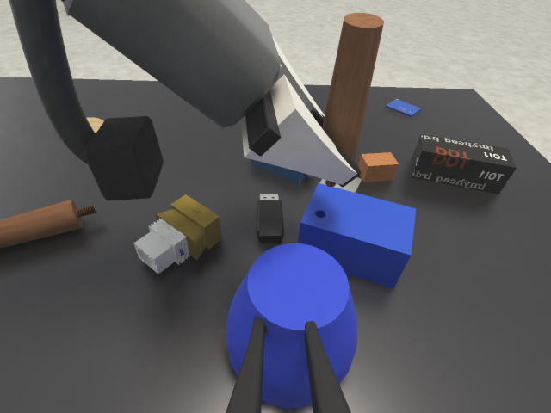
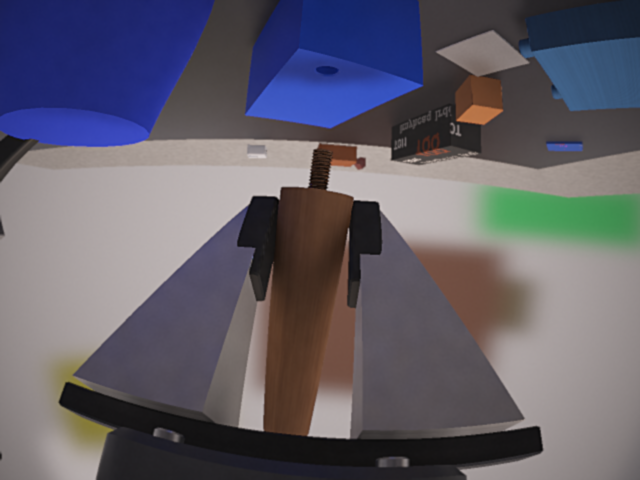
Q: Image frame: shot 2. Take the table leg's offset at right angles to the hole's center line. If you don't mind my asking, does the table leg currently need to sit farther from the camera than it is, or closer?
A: closer

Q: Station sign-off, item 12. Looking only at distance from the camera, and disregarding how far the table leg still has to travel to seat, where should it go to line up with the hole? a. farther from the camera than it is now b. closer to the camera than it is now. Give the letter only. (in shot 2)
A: b

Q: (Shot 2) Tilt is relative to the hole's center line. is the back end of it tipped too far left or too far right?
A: left

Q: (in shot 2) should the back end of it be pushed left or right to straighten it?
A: right

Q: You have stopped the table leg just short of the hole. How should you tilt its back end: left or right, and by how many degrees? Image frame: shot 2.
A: Right, 5°
